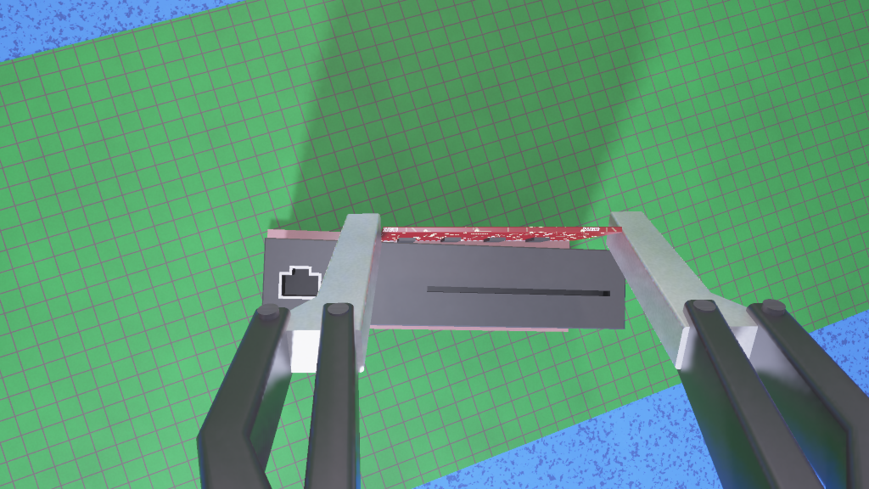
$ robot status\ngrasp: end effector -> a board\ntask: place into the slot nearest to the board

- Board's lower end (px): (477, 238)
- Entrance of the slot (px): (520, 291)
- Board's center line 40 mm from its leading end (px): (503, 230)
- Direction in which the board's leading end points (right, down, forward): [-0.11, 0.05, 0.99]
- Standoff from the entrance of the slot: 7.9 mm
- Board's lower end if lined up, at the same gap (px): (527, 292)
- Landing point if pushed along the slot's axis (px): (472, 239)
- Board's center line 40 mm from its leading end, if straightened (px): (508, 231)

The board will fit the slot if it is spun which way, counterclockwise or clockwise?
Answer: clockwise

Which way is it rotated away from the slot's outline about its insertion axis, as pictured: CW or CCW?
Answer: CCW

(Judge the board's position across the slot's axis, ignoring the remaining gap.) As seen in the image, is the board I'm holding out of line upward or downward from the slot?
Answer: upward

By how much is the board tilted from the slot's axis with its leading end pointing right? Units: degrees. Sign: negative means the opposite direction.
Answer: 2

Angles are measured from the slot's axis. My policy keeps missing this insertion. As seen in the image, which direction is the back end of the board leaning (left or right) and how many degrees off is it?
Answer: Left, 2 degrees
